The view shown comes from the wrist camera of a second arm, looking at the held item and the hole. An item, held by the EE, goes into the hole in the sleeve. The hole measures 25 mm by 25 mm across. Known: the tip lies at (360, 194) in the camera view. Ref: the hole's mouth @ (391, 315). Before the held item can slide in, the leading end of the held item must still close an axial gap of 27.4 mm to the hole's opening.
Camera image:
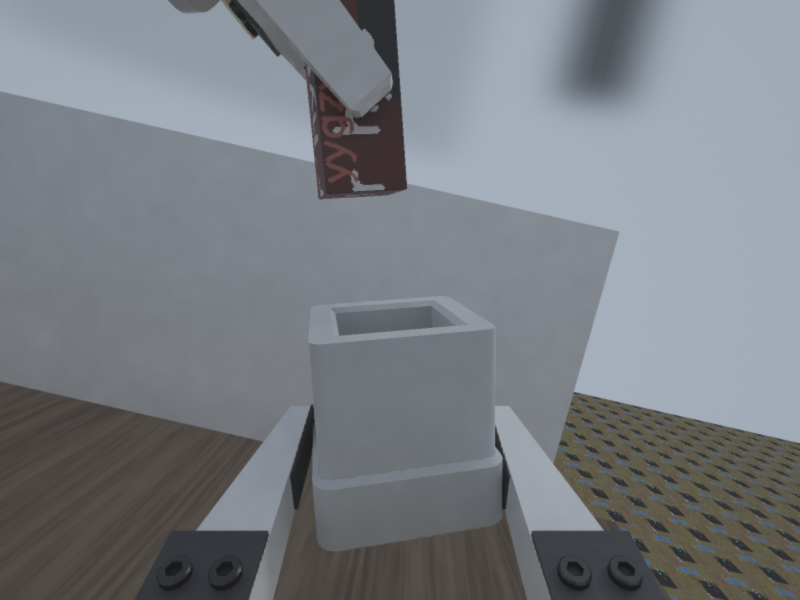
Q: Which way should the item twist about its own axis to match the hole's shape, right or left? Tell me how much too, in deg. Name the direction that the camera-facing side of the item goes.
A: 5° left

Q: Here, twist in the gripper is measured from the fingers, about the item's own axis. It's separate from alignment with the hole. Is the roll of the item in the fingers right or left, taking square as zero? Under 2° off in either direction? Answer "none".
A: right

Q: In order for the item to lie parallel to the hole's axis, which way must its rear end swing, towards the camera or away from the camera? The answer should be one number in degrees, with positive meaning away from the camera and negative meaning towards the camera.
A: -1

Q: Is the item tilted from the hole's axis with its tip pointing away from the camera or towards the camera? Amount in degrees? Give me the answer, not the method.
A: 1° towards

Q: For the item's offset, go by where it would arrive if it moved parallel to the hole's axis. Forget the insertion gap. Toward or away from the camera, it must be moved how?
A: Toward the camera

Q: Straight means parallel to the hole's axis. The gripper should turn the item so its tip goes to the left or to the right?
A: So the tip goes to the left.
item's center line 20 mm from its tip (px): (352, 100)
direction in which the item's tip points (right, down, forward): [0.07, 0.98, 0.17]
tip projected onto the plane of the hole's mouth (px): (366, 313)
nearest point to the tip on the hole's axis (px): (386, 193)
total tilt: 2°
